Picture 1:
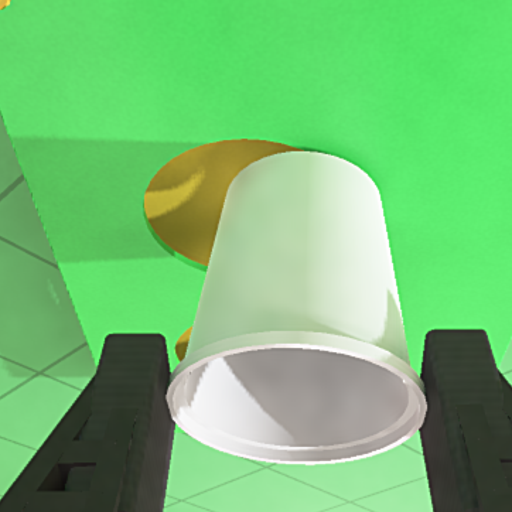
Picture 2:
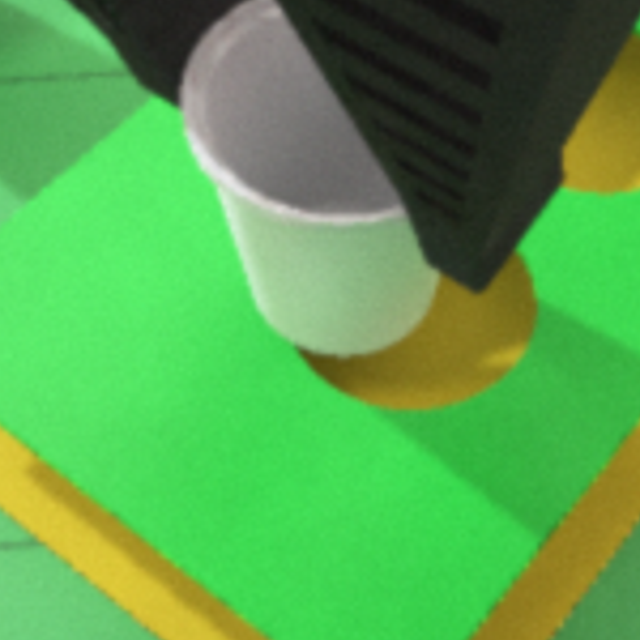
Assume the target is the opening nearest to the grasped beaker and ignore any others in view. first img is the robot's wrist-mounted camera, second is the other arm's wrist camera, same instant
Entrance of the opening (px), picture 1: (248, 216)
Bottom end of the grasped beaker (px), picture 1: (302, 207)
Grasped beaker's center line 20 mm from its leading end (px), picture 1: (299, 298)
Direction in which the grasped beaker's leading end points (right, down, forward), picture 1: [0.05, -0.81, 0.58]
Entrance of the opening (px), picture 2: (411, 297)
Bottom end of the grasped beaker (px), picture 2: (344, 275)
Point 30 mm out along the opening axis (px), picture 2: (411, 170)
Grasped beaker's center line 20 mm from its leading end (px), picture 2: (342, 195)
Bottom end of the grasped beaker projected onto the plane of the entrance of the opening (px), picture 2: (344, 280)
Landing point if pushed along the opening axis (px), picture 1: (302, 202)

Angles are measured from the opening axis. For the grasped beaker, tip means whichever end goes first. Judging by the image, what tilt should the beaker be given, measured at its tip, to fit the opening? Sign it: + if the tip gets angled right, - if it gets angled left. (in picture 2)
2°

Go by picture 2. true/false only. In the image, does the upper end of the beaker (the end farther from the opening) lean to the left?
false

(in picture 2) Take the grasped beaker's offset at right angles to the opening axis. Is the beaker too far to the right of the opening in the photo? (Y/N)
N

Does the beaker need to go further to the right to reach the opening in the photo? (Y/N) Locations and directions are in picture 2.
Y

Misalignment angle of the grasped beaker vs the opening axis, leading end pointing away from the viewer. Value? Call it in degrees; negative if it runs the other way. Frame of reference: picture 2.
+1

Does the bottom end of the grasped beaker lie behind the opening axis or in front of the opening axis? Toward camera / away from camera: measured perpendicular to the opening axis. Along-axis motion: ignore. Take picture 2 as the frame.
Behind

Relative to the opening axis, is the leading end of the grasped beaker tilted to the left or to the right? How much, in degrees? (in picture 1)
Right, 3 deg

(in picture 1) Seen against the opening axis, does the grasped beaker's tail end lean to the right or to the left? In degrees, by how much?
Left, 3 deg
